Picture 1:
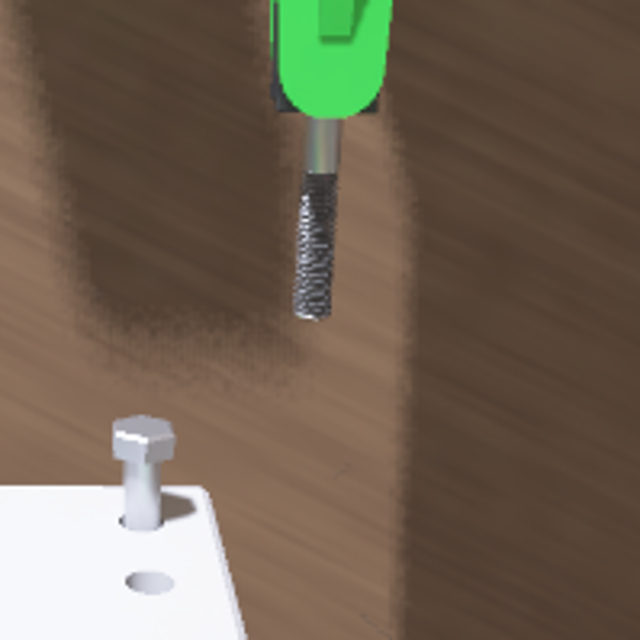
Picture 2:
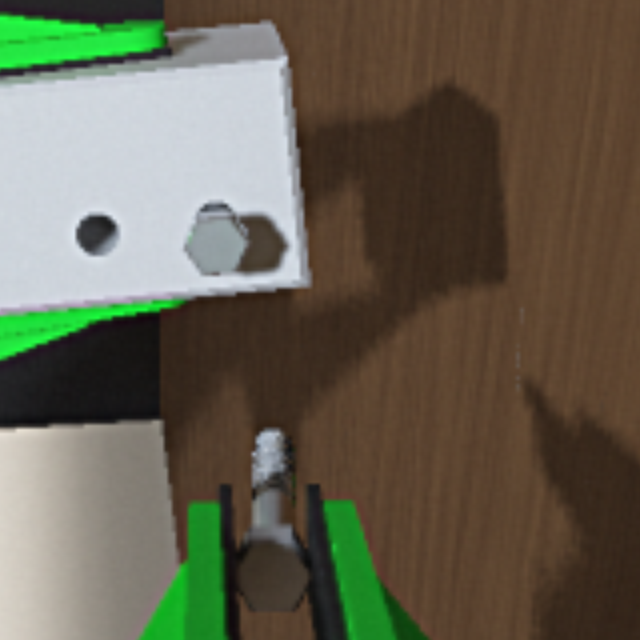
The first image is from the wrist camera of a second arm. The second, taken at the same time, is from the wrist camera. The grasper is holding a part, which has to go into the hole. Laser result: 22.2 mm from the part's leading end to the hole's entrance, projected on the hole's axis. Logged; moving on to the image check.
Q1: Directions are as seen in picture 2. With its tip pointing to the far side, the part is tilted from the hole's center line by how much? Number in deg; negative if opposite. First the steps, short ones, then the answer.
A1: Tip at [274, 448]
20 mm back along its center line: [273, 530]
If it were straight, that would be at [286, 530]
The difference has a component of 0.9 px to the far side
At about 11.3 px/mm, that's 0.9 / 11.3 = 0.1 mm
Its rear end leans asin(0.1 / 20) = 0° that way
=> 0
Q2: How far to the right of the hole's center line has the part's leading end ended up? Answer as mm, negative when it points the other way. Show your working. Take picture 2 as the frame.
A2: Tip at [274, 448], hole at [97, 234]
Gap along the axis ≈ 22.2 mm
Pushed straight in, it lands at [265, 377]
Its miss has a component of 170.2 px right
Scale that way ≈ 9.0 px/mm
Offset = 170.2 / 9.0 = 18.9 mm
=> 18.9
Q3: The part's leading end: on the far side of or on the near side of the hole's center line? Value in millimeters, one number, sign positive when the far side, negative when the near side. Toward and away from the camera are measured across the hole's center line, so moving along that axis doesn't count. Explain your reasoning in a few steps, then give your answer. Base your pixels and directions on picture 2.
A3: Picture 2: tip at [274, 448], hole at [97, 234]
Picture 1: tip at [312, 313], hole at [150, 582]
Let g be the gap along the axis, d the offset away from picture 2's camera, and s the offset to the right in picture 2
s ≈ 18.9 mm
In picture 2 it looks 16.3 mm out along the axis: 0.23 g + 0.95 d - 0.2 s = 16.3
In picture 1 it looks 28.2 mm out along the axis: 0.88 g - 0.02 d + 0.47 s = 28.2
Solving: g = 22.3 mm, d = 15.7 mm
=> 15.7
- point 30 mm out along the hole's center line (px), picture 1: [157, 285]
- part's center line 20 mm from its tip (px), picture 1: [322, 129]
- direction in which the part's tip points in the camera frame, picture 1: [0.00, 0.97, 0.25]
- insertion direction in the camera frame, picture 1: [0.00, 0.98, 0.20]
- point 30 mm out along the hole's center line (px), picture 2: [80, 308]
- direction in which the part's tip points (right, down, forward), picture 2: [0.07, -0.05, 1.00]
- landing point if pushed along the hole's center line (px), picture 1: [302, 509]
